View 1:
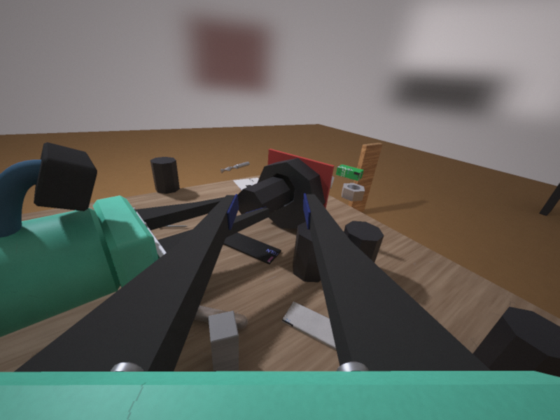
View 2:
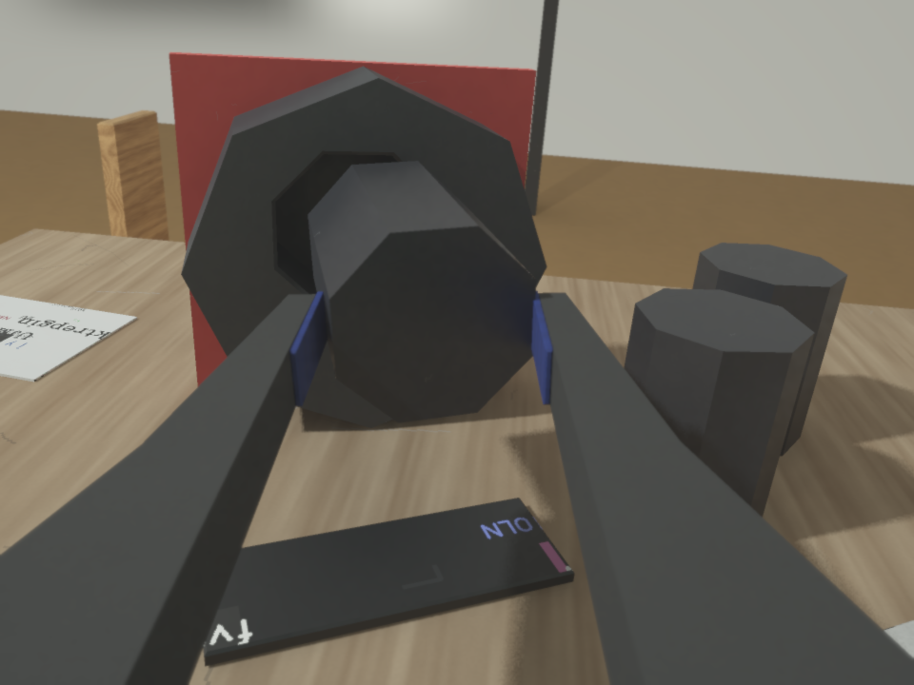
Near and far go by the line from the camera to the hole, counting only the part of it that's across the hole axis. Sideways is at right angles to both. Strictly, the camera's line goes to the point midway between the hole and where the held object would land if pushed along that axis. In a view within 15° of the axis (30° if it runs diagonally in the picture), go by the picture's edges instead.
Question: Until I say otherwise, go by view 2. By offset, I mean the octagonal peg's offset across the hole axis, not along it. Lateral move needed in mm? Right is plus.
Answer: -6 mm

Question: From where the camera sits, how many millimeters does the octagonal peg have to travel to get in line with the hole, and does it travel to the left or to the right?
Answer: 6 mm, to the left

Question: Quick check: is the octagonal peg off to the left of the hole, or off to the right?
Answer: It's off to the right.

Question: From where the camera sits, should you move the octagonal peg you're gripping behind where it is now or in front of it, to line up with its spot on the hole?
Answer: Behind
